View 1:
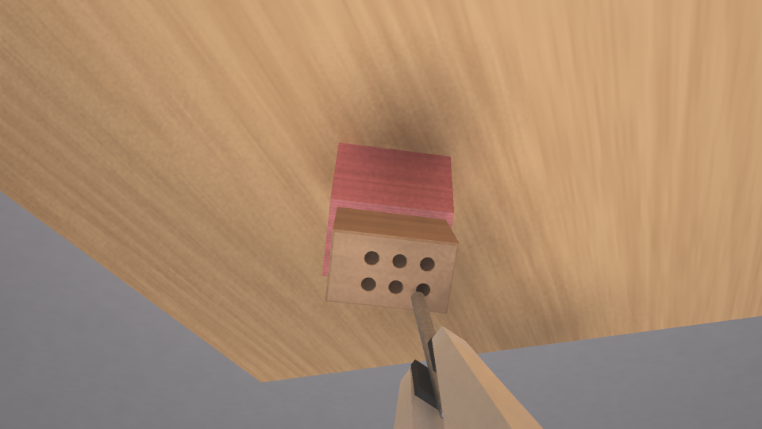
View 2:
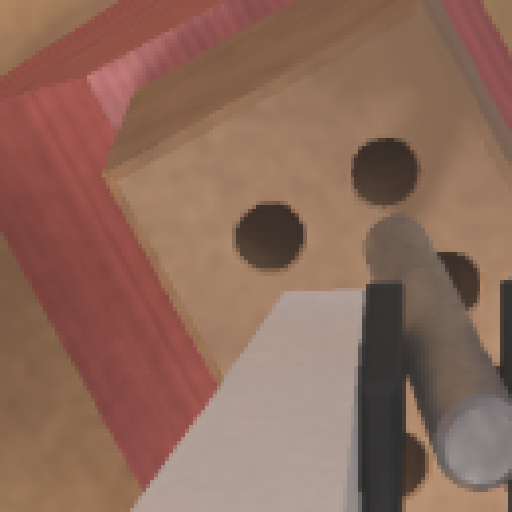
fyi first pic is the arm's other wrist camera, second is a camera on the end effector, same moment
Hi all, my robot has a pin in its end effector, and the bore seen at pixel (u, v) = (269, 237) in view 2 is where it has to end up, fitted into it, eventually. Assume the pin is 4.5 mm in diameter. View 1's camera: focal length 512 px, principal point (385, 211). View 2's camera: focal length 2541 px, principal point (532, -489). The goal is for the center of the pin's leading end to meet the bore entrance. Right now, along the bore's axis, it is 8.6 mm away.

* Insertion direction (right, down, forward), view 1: [-0.04, -0.25, 0.97]
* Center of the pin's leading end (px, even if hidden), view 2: (396, 246)
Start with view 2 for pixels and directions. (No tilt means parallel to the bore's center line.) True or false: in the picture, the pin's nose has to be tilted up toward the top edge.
True
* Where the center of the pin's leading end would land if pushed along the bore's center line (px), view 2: (393, 215)
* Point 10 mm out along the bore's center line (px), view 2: (266, 275)
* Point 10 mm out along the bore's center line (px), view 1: (431, 275)
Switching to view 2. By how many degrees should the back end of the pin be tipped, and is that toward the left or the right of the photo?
3°, toward the left.
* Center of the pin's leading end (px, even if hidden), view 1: (417, 297)
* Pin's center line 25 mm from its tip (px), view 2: (429, 323)
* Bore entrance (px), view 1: (427, 264)
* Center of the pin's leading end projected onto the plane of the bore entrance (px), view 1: (414, 286)
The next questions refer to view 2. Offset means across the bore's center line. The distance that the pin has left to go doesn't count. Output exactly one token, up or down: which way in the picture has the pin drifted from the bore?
up
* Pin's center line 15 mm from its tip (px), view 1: (424, 322)
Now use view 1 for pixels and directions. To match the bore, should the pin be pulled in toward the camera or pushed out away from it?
Pulled in
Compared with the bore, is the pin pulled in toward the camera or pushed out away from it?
Pushed out
